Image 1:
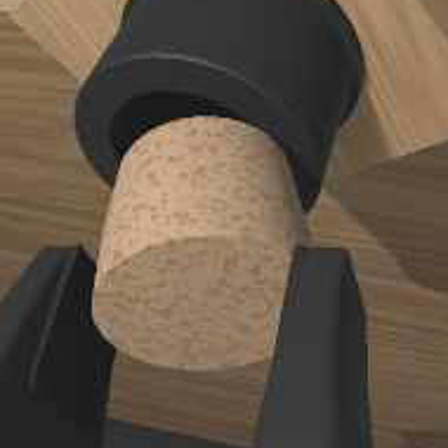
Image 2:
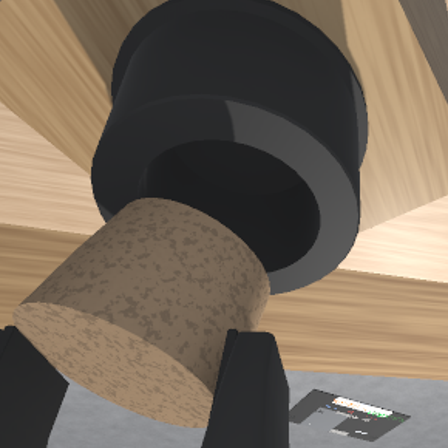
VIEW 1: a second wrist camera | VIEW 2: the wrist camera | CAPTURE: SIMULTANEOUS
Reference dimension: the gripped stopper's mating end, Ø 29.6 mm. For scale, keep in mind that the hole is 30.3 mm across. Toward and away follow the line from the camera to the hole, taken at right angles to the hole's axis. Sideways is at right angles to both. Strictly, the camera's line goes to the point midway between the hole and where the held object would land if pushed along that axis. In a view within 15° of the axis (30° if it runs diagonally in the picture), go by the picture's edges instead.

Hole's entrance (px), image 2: (232, 216)
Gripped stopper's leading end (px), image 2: (196, 261)
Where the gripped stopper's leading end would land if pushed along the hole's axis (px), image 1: (219, 147)
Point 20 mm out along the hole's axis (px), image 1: (150, 260)
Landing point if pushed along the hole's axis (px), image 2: (202, 230)

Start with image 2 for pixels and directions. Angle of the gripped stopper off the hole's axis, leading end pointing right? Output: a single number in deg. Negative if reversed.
18

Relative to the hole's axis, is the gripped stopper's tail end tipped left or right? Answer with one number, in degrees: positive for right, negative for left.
-18

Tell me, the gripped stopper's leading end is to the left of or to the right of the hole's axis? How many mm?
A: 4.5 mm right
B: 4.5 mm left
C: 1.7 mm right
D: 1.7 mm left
B

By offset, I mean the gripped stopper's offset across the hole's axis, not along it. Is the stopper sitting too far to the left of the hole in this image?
Yes
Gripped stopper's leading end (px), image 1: (204, 183)

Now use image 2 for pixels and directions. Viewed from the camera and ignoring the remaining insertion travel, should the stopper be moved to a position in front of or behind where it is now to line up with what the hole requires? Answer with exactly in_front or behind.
in_front

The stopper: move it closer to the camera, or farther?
Closer
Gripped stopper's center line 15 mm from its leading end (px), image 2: (149, 331)
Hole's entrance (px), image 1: (192, 159)
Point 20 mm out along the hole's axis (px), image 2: (217, 308)
